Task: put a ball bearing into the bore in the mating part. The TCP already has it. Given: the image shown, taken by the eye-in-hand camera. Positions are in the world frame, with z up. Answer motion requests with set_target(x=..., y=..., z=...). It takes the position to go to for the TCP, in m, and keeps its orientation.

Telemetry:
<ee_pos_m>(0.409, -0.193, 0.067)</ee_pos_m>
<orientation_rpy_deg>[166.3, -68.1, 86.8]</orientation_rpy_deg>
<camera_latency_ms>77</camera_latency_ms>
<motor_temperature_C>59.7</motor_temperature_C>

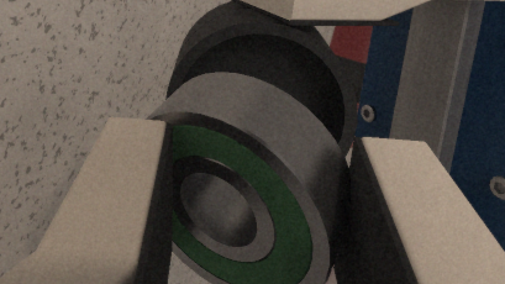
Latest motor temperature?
59.7 C
